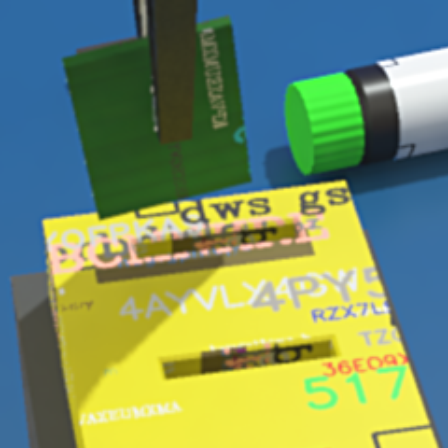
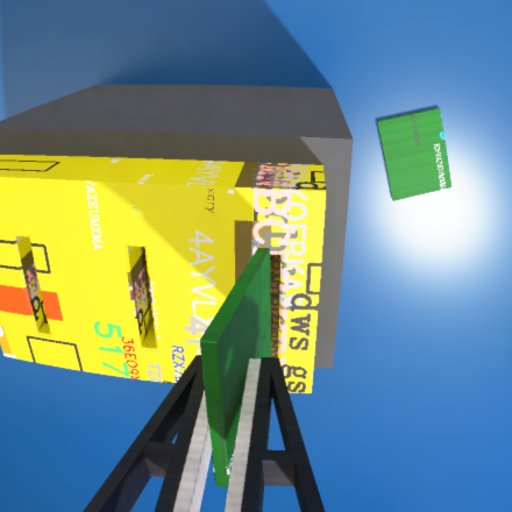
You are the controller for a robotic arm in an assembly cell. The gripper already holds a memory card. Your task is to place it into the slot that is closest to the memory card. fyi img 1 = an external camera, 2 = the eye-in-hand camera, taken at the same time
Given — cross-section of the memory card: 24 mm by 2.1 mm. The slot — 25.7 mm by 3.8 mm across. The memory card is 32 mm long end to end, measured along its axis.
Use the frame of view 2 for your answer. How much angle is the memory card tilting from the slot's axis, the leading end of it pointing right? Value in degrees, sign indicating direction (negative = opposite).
7
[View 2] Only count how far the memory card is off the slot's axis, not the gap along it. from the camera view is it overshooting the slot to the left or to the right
to the left
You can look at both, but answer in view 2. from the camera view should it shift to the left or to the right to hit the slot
to the right
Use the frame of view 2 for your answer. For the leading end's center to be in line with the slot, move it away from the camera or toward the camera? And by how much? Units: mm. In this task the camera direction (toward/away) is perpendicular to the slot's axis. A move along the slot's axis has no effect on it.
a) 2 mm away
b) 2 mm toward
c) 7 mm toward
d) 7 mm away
d
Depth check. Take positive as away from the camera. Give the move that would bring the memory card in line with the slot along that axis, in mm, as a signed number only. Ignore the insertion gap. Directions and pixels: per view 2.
+7
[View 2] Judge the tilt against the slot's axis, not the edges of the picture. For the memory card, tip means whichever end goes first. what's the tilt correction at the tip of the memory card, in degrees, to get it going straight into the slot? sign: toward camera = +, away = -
+6°
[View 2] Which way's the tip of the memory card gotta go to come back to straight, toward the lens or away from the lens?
Toward
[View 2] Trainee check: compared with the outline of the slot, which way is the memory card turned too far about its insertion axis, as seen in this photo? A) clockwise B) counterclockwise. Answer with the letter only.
B
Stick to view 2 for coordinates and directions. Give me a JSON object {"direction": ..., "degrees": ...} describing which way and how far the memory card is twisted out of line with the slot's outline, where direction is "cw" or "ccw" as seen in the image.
{"direction": "ccw", "degrees": 2}
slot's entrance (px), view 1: (217, 238)
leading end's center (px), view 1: (174, 197)
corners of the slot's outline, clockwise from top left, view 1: (134, 241), (295, 220), (300, 235), (137, 256)
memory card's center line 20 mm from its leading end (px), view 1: (157, 102)
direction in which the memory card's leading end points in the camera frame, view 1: [0.15, 0.52, 0.84]
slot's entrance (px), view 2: (269, 311)
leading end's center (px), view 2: (265, 310)
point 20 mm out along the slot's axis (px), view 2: (262, 377)
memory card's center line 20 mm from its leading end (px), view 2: (238, 371)
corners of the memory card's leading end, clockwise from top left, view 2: (258, 247), (270, 247), (271, 366), (261, 365)
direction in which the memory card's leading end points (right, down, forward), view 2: [0.14, -0.21, 0.97]
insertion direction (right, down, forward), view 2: [0.02, -0.33, 0.94]
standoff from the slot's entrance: 9 mm
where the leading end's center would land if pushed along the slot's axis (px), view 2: (268, 283)
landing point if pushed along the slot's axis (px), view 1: (175, 244)
